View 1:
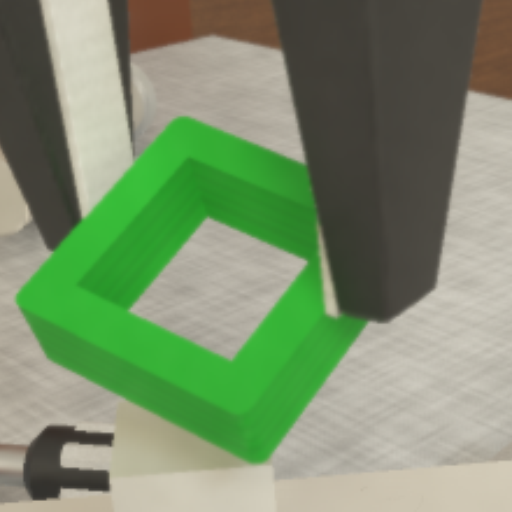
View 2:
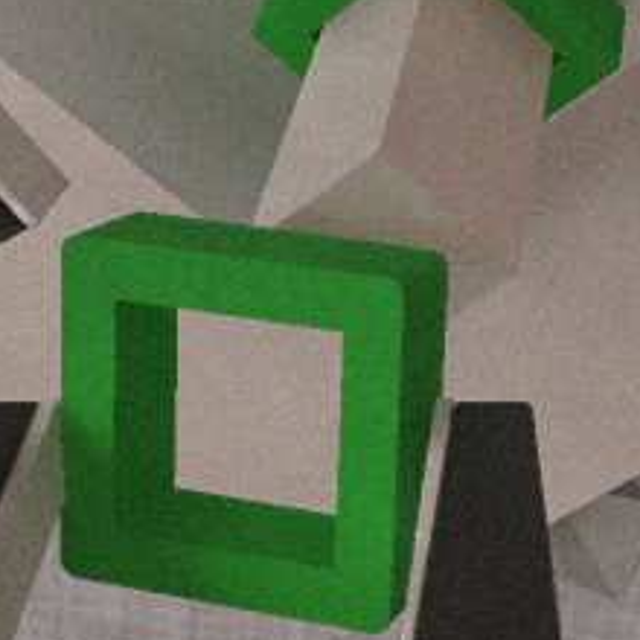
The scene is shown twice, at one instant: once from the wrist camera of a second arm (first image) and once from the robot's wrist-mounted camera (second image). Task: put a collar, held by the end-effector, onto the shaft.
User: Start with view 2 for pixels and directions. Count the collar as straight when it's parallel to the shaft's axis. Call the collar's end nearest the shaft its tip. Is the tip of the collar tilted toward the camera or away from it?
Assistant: away

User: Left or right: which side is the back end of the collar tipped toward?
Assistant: Left

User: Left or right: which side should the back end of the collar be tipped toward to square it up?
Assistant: Right

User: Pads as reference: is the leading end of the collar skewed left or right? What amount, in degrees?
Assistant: 14 deg right

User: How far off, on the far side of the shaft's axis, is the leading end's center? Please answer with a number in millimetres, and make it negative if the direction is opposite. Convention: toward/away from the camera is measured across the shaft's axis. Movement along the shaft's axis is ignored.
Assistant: +3

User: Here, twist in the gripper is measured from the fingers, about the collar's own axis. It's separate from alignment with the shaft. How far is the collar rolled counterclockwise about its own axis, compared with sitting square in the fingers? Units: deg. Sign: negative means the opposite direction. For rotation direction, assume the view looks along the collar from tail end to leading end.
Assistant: -4
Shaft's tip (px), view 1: [191, 431]
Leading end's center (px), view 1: [227, 310]
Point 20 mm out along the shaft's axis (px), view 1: [172, 257]
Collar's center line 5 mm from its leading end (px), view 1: [217, 280]
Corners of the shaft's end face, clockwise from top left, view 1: [117, 401], [264, 390], [272, 464], [109, 478]
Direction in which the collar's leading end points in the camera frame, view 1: [0.10, 0.52, 0.85]
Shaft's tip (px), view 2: [380, 261]
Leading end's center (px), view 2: [280, 396]
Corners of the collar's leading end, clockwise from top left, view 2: [128, 208], [451, 251], [434, 586], [124, 530]
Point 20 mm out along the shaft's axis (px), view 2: [335, 434]
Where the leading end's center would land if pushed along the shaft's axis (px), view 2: [318, 271]
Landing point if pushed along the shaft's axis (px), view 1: [238, 439]
